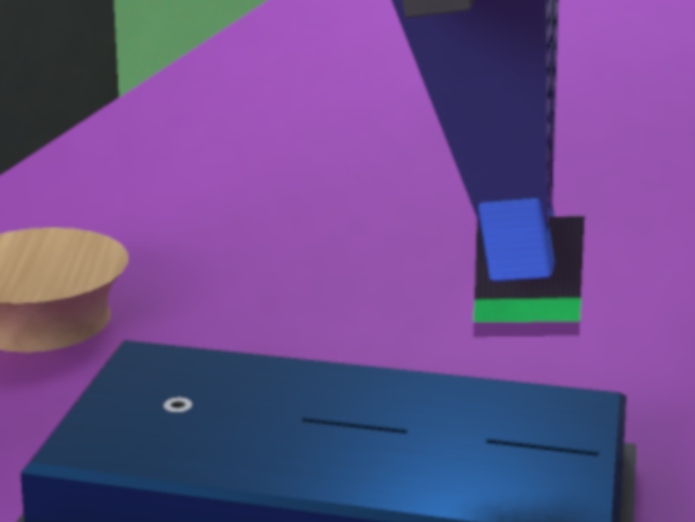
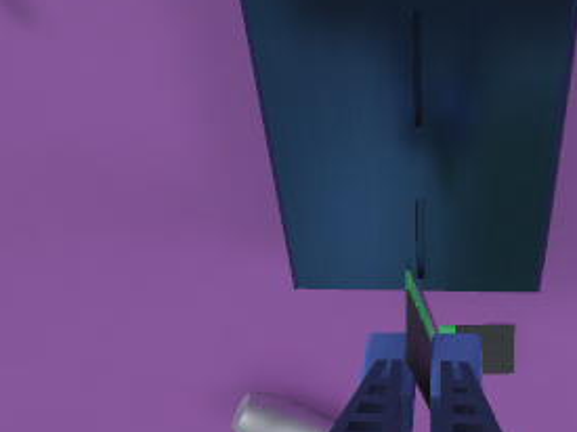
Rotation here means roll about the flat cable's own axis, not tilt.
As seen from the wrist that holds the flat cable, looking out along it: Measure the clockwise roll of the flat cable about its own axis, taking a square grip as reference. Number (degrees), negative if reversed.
-16
